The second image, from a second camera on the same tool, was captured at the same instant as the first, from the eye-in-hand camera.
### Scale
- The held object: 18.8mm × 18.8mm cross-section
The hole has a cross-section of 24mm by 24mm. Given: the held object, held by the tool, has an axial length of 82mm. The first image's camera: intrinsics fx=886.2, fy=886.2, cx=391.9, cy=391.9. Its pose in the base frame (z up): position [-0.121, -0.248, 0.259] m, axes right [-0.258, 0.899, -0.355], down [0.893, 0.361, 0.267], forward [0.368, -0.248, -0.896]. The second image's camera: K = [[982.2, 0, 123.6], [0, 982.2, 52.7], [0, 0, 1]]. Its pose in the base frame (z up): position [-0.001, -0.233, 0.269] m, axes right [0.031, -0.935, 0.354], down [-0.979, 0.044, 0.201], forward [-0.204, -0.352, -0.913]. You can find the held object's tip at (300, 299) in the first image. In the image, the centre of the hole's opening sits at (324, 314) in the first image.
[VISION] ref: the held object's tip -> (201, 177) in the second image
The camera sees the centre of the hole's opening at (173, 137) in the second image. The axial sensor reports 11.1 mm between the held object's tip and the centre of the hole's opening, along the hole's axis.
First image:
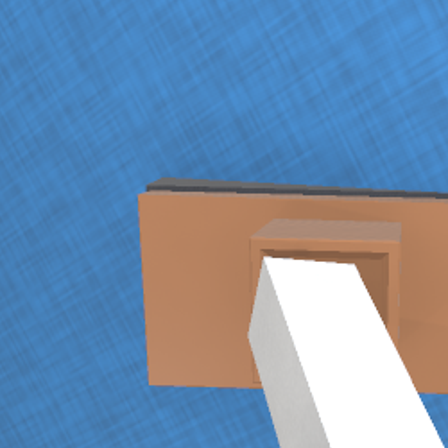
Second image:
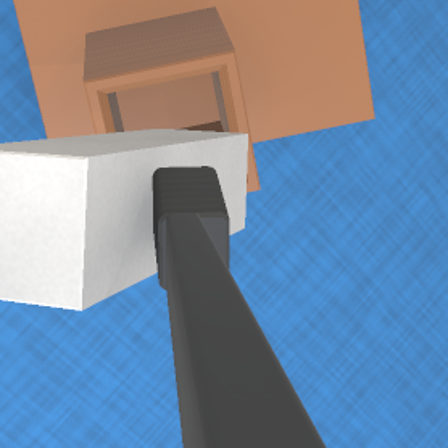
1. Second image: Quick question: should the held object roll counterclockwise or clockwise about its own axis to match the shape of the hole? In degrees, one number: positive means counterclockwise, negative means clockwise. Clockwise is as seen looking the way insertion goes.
11
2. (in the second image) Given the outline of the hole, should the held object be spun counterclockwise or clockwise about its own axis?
counterclockwise
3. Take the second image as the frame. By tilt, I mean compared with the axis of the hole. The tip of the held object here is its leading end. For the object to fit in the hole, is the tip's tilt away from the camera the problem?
Yes
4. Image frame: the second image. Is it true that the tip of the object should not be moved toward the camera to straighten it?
No
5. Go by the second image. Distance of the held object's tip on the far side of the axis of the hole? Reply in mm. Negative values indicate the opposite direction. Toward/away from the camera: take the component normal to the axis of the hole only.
5.4
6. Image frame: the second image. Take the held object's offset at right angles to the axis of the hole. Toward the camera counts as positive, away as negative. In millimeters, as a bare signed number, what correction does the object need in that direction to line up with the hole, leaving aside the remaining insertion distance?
5.4
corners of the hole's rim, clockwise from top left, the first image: (268, 257), (380, 260), (378, 368), (270, 365)
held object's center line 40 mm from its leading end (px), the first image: (349, 427)
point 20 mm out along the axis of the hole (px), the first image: (315, 335)
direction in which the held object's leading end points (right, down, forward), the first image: [-0.29, -0.63, 0.72]
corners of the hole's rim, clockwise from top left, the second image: (106, 96), (219, 73), (238, 177), (129, 198)
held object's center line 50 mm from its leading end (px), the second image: (109, 201)
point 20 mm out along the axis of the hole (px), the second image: (180, 175)
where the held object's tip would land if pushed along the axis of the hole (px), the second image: (196, 156)
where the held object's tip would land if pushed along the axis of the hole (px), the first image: (306, 289)
